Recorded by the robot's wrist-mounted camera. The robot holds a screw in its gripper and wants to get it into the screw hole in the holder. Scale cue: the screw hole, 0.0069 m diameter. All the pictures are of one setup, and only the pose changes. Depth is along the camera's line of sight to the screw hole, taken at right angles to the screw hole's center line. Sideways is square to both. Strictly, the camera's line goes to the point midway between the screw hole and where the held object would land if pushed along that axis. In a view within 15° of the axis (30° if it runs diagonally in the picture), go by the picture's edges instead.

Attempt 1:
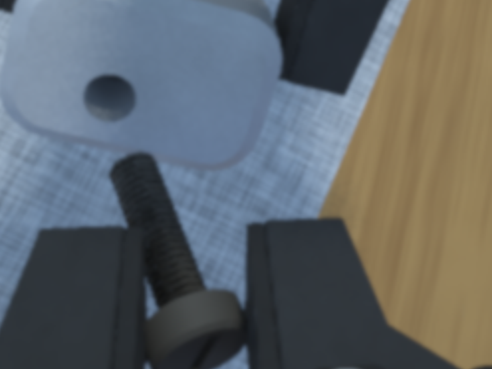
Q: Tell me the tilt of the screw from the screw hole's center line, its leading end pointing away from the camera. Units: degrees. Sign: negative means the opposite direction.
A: -24
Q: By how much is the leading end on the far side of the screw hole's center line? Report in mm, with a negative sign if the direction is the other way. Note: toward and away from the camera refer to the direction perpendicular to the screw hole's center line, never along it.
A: 3.6
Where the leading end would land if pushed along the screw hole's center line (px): (137, 127)

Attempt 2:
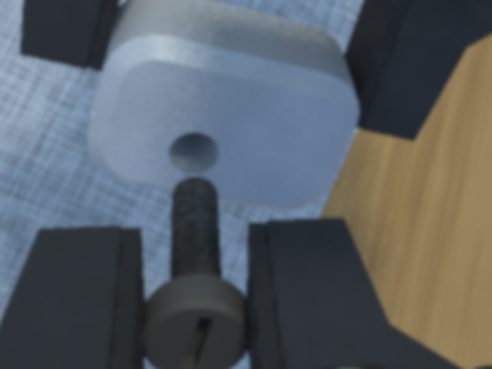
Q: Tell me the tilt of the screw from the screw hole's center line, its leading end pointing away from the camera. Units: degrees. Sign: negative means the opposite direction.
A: 0
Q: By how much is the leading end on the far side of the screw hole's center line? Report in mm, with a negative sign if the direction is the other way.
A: 0.0
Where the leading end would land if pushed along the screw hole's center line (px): (194, 153)

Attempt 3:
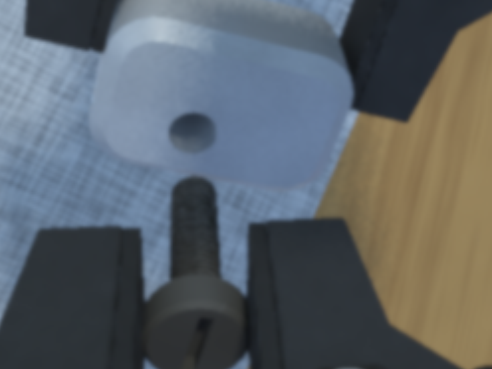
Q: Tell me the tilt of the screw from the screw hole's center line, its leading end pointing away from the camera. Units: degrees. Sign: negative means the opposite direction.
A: 0
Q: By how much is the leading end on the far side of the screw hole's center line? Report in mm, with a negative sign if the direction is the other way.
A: 0.2
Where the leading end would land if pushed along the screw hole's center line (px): (193, 134)

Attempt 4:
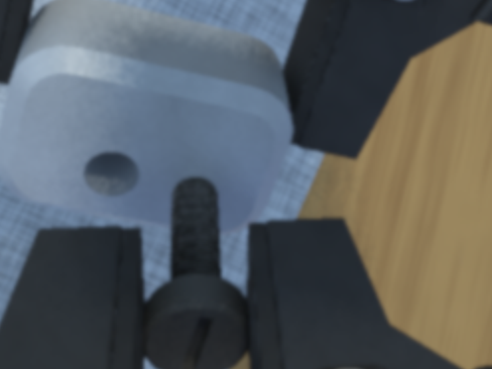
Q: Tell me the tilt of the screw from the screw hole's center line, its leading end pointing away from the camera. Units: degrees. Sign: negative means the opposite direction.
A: 0
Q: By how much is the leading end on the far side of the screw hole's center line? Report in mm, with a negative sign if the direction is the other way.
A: 2.0
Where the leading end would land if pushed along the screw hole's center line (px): (194, 189)

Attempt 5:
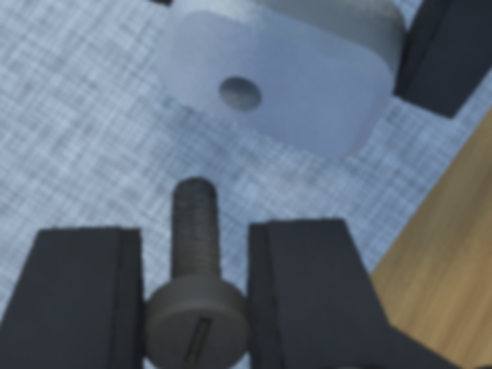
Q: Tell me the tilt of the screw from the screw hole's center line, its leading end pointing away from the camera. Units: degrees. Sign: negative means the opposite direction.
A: 15
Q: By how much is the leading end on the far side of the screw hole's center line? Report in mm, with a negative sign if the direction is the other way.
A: -4.2
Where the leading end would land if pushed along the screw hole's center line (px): (247, 74)

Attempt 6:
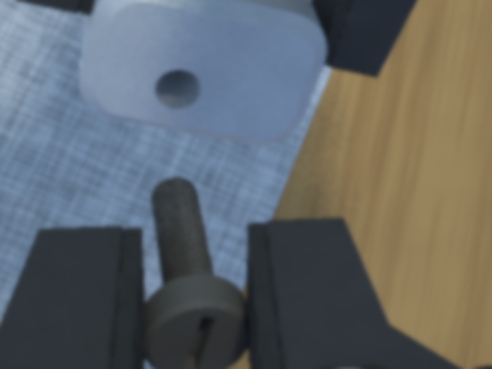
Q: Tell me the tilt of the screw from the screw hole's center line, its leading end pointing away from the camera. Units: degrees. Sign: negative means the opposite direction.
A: 0
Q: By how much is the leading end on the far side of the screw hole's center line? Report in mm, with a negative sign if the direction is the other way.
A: 1.1
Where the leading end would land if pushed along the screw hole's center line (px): (166, 96)

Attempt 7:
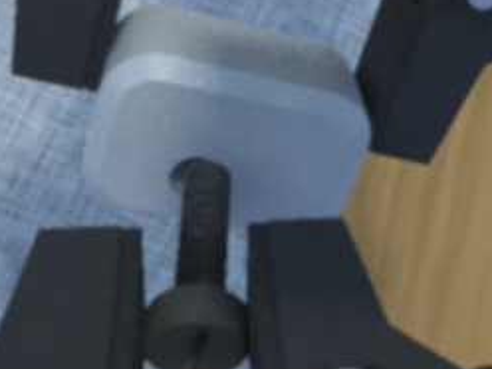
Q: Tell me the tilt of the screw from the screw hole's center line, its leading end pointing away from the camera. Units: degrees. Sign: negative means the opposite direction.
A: -10
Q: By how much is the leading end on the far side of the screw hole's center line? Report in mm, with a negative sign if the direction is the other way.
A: -1.5
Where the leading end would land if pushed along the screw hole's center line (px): (207, 169)

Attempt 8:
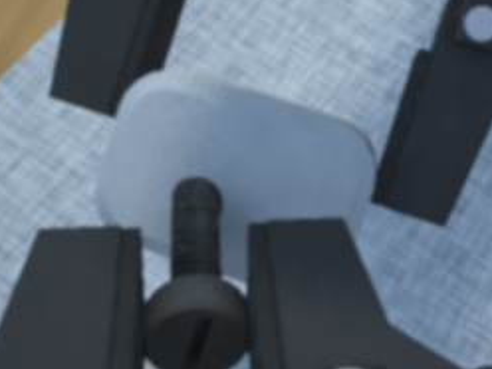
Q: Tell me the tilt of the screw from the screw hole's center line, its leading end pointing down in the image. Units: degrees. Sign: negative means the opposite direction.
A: -29
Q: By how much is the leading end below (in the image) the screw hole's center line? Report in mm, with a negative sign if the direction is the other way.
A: -1.4
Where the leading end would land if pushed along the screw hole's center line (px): (197, 192)
